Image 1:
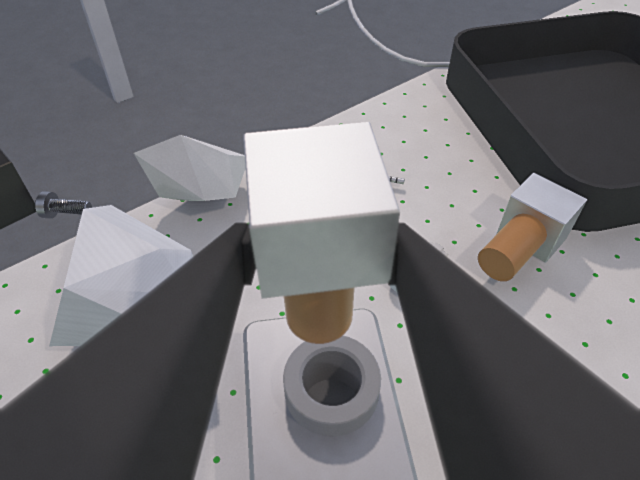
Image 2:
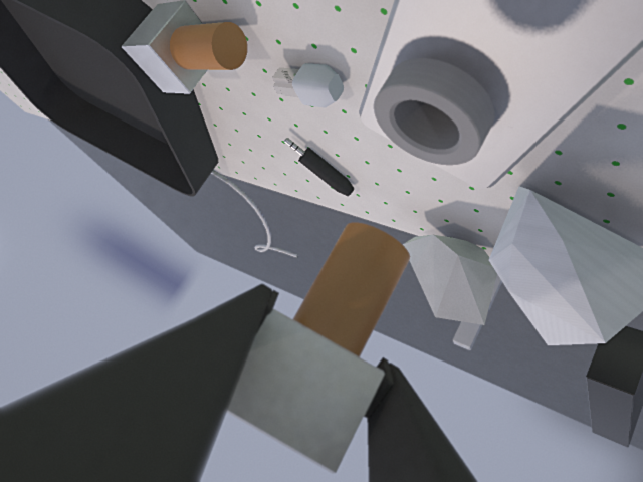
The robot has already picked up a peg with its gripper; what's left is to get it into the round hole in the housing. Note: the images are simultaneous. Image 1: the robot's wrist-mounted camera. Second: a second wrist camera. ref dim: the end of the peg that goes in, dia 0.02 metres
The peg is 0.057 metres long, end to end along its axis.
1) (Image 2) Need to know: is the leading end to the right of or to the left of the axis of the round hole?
right

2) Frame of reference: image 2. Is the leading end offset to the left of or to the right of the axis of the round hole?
right

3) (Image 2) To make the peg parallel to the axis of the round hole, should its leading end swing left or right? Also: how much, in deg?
right, 1 degree

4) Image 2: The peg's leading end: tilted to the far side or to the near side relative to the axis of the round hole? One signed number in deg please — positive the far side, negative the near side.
+1

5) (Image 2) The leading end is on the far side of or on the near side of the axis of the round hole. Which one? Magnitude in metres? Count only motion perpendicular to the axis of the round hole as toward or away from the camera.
far side, 0.001 m

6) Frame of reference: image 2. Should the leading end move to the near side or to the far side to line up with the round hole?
near side
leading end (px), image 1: [319, 314]
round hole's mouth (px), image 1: [332, 375]
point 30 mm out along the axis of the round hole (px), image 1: [333, 330]
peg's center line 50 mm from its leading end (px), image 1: [316, 193]
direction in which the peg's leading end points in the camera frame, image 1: [0.01, 0.66, 0.75]
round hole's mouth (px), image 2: [424, 128]
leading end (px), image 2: [377, 243]
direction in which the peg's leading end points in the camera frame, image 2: [0.48, -0.82, 0.31]
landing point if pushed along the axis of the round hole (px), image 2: [437, 136]
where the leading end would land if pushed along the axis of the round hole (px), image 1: [319, 376]

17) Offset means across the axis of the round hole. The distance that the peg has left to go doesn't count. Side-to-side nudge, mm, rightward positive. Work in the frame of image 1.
5 mm
